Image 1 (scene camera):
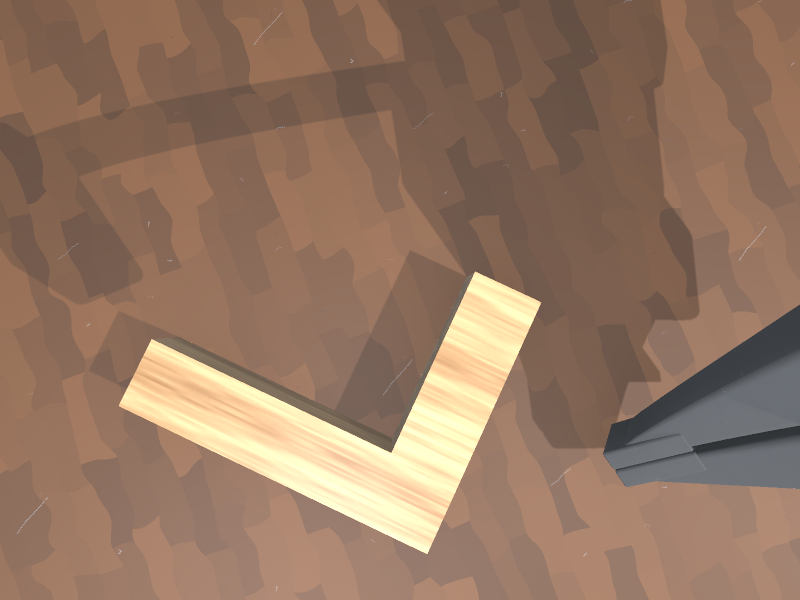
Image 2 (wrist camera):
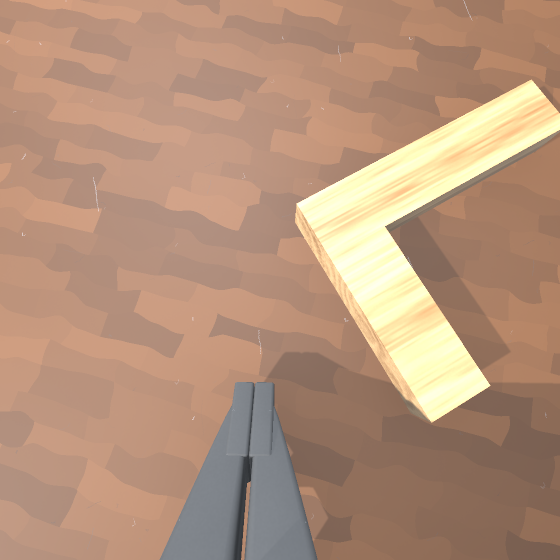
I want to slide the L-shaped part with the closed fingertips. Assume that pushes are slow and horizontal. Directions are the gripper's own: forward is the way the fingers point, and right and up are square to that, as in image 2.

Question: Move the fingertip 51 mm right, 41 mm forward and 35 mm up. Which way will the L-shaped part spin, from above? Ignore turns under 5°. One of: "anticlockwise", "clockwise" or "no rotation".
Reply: no rotation

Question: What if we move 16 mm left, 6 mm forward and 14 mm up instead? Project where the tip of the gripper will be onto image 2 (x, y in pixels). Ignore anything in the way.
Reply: (212, 359)
